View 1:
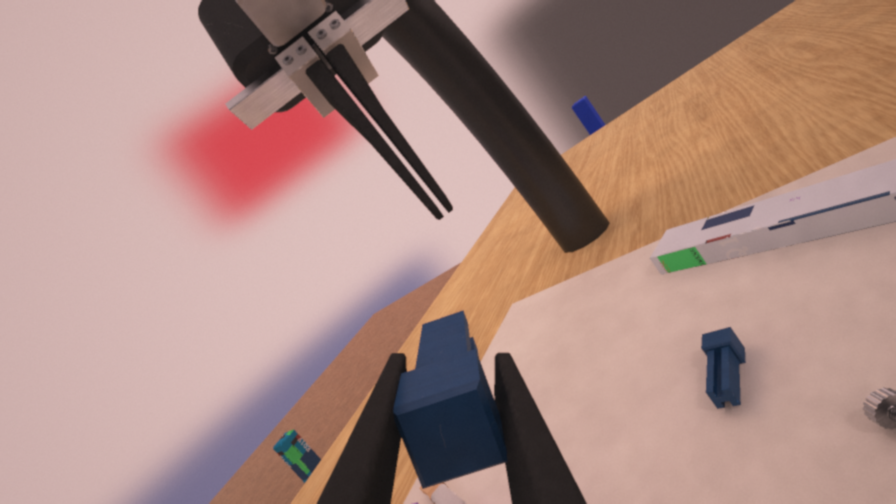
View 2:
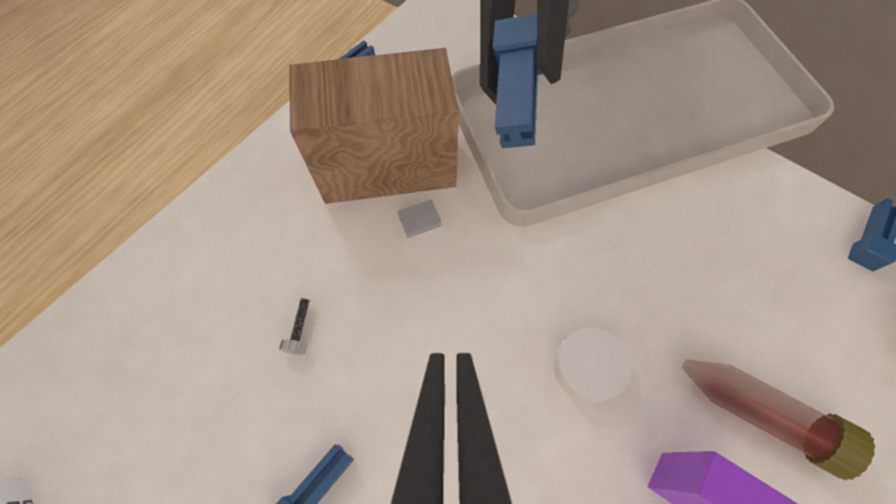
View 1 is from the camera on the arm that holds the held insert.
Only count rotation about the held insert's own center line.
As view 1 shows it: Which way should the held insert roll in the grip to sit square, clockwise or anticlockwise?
clockwise
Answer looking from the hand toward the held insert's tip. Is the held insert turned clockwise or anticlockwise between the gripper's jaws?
anticlockwise
